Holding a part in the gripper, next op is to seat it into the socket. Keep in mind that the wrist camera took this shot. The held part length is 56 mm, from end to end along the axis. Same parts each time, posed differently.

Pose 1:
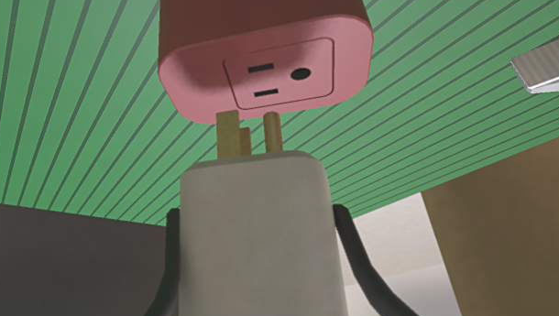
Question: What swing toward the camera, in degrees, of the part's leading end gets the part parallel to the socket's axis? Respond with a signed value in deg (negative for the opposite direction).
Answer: -7
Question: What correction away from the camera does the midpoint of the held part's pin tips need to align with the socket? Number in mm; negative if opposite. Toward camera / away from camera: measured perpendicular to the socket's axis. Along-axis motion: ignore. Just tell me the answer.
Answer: -0.3
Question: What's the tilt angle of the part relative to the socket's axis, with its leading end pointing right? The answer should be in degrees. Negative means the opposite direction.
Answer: 2
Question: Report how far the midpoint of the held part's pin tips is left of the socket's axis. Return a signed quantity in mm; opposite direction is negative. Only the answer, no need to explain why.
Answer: 10.1
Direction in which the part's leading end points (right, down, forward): [0.01, -0.91, 0.42]

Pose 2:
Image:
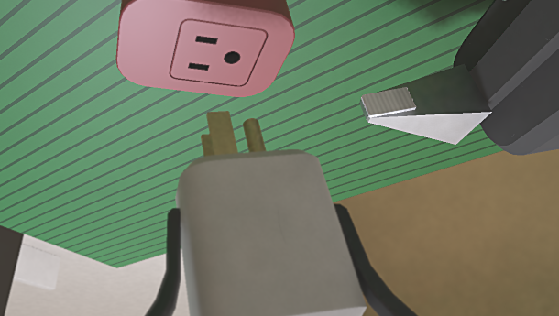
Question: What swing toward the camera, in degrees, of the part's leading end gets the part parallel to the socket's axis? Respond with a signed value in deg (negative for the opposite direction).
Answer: -9
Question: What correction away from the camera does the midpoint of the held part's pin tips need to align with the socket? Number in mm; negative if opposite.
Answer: 4.8
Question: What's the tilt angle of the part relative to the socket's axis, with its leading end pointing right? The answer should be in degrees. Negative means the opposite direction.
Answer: -5
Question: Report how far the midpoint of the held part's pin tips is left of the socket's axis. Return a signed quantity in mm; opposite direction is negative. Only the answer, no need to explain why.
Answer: -2.4
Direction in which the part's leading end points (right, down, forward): [-0.13, -0.86, 0.50]

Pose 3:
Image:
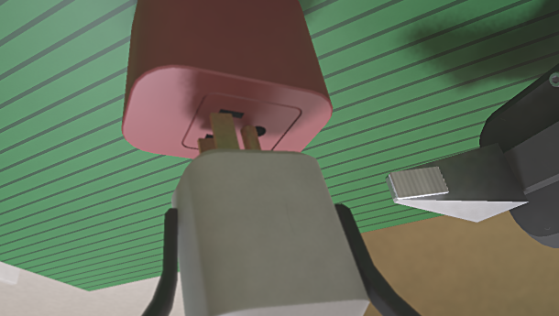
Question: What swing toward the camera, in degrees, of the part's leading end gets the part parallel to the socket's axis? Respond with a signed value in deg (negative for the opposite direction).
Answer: -3
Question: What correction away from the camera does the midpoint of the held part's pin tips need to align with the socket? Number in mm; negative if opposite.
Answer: 3.9
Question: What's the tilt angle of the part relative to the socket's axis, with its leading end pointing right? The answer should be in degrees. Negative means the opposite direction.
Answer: -6
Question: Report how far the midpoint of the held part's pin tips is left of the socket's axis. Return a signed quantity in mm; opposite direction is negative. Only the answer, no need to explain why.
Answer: 2.8
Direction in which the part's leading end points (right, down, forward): [-0.12, -0.80, 0.58]

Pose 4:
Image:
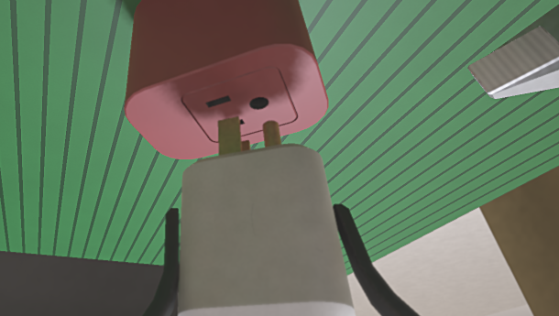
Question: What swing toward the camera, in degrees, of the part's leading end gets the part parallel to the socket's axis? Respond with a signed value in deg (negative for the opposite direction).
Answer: -1
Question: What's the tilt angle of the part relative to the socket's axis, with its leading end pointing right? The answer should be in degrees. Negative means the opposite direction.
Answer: 2
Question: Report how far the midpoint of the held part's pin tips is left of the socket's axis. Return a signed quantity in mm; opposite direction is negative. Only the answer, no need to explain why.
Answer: -2.2
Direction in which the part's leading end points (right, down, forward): [0.03, -0.80, 0.60]

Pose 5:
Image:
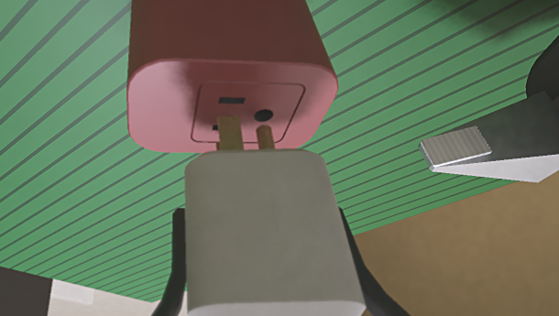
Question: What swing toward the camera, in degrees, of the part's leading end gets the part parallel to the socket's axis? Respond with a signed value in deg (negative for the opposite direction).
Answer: 0
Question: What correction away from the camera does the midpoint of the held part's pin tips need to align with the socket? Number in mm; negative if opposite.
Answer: -2.5
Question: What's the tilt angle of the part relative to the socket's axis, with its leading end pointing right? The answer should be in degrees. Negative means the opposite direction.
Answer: 2
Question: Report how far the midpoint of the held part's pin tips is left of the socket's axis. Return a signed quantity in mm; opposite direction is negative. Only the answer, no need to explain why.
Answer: 0.9
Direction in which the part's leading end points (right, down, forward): [-0.02, -0.79, 0.62]
